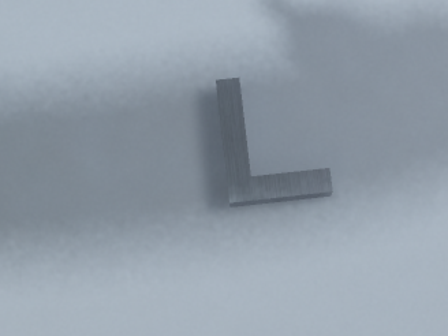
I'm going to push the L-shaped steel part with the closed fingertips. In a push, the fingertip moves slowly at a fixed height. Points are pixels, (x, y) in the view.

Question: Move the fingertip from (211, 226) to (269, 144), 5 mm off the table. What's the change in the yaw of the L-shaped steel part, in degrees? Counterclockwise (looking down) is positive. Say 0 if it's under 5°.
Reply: 12
